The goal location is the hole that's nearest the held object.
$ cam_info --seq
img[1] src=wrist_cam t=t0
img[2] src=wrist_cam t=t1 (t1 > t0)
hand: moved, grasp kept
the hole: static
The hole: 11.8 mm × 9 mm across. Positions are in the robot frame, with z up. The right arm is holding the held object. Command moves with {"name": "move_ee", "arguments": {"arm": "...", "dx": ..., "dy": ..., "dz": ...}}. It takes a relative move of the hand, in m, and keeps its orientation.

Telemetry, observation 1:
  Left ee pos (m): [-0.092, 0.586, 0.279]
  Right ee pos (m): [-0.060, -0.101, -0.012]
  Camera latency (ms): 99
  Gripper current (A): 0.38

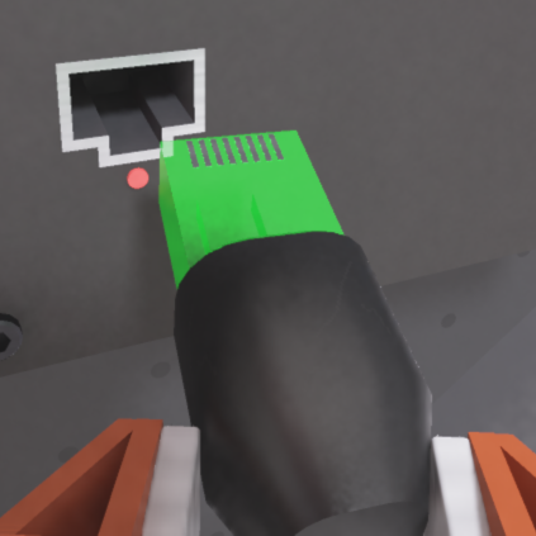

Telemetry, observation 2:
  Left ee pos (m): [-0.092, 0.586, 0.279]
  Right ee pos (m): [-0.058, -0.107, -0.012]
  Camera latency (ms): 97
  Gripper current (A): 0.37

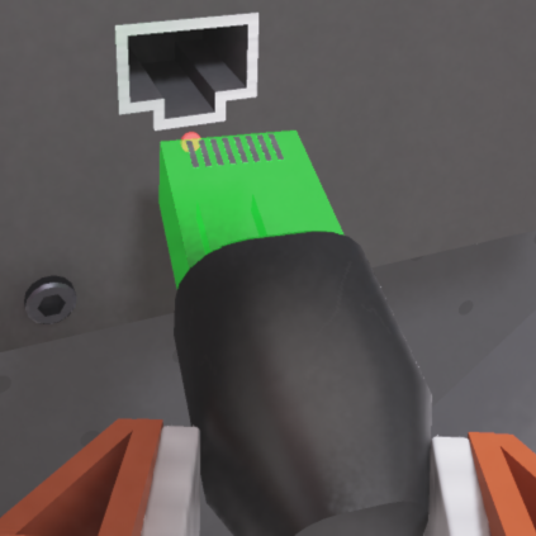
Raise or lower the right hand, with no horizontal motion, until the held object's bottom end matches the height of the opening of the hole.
{"name": "move_ee", "arguments": {"arm": "right", "dx": 0.000, "dy": 0.000, "dz": -0.012}}
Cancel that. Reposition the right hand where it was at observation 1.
{"name": "move_ee", "arguments": {"arm": "right", "dx": -0.002, "dy": 0.006, "dz": 0.000}}
